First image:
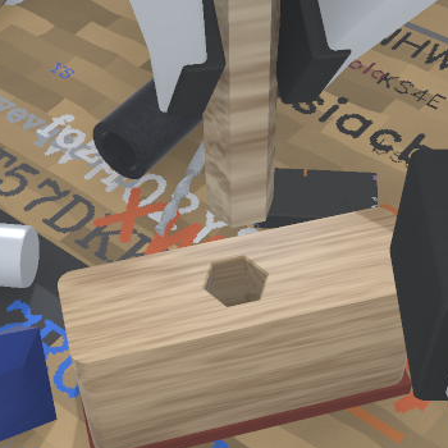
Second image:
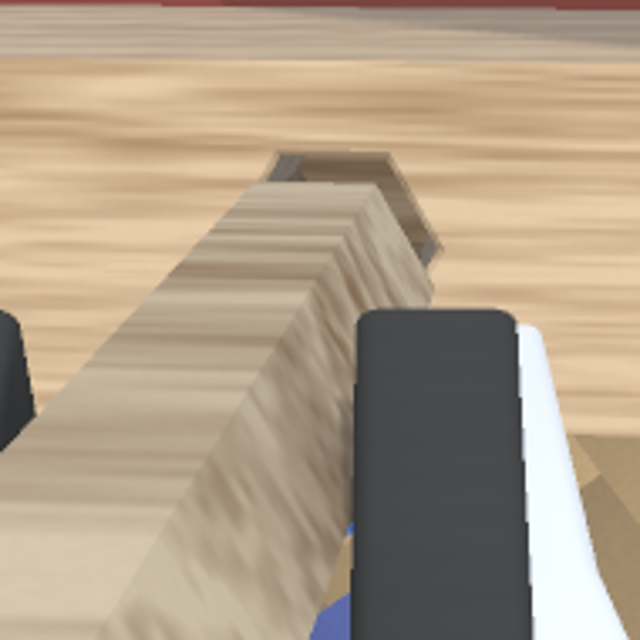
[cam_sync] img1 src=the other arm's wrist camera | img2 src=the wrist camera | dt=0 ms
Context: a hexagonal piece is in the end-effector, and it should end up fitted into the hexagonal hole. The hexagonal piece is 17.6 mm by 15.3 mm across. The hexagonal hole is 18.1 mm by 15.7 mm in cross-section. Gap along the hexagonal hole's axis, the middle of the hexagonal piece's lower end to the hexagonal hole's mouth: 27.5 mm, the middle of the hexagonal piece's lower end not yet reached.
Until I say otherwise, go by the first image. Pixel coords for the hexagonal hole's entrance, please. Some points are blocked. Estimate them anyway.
[235, 280]

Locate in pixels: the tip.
[240, 203]

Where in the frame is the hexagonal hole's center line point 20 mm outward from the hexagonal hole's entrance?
[235, 232]

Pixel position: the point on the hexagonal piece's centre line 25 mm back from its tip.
[240, 129]

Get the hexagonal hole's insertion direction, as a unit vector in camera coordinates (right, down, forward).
[0.02, 0.65, 0.76]

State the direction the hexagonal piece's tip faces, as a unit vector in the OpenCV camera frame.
[0.02, 0.65, 0.76]

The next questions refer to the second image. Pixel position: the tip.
[316, 285]

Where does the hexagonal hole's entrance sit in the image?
[333, 248]

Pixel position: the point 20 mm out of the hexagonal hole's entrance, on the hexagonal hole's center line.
[301, 299]

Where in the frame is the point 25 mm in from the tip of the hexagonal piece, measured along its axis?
[265, 370]

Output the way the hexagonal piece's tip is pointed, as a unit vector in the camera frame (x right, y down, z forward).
[0.09, -0.34, 0.94]

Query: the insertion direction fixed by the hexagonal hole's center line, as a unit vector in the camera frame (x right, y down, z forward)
[0.09, -0.34, 0.94]

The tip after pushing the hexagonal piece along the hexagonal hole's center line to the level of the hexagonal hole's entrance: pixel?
[358, 217]

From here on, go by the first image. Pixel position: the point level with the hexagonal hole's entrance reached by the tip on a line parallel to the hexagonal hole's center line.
[240, 271]

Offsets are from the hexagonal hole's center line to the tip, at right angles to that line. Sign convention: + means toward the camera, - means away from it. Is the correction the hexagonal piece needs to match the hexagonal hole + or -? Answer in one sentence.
The correction is +.

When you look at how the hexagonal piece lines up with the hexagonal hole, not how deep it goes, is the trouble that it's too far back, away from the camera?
Yes

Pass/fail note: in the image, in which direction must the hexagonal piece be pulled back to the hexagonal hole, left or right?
Left

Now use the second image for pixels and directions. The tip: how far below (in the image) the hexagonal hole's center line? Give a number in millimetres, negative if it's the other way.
-3

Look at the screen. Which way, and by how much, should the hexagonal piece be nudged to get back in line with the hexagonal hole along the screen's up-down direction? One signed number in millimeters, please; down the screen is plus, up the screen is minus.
+3 mm
